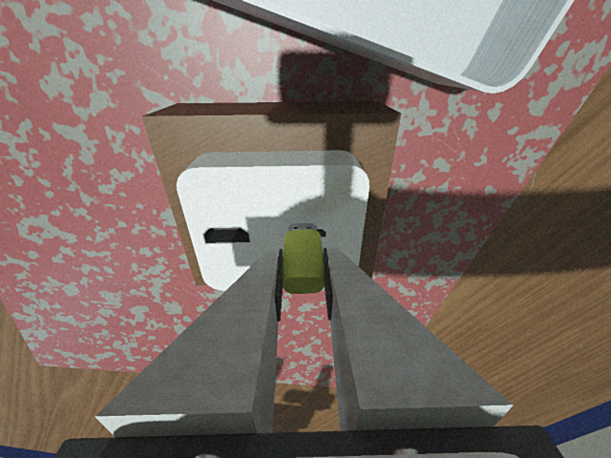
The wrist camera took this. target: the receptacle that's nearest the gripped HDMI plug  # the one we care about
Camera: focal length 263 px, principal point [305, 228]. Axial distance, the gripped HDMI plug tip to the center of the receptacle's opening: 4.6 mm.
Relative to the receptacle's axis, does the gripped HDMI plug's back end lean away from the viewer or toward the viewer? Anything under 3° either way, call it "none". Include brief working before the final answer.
Tip at [302, 226]
30 mm back along its center line: [303, 267]
If it were straight, that would be at [304, 267]
The difference has a component of 0.2 px away from the viewer
At about 1.92 px/mm, that's 0.2 / 1.92 = 0.1 mm
Its back end leans asin(0.1 / 30) = 0° that way
So: none
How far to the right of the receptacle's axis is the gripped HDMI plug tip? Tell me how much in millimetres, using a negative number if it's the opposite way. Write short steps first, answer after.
Tip at [302, 226], receptacle at [312, 233]
Gap along the axis ≈ 4.6 mm
Pushed straight in, it lands at [302, 222]
Its miss has a component of 9.1 px to the left
Scale that way ≈ 1.95 px/mm
Offset = 9.1 / 1.95 = 4.7 mm
So: -4.7
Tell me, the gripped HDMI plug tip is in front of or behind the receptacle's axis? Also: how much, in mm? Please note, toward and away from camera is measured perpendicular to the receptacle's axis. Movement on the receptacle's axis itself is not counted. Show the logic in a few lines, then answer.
Tip at [302, 226], receptacle at [312, 233]
Gap along the axis ≈ 4.6 mm
Pushed straight in, it lands at [302, 222]
Its miss has a component of 11.9 px toward the viewer
Scale that way ≈ 1.64 px/mm
Offset = 11.9 / 1.64 = 7.3 mm
So: In front, 7.3 mm
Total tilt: 1°
